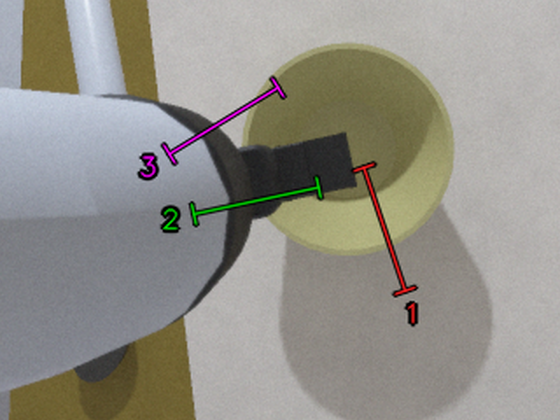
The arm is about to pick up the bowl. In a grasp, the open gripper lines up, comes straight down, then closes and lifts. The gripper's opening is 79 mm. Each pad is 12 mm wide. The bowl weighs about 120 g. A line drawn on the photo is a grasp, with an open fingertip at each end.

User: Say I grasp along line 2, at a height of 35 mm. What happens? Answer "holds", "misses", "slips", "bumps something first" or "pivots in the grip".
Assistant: pivots in the grip
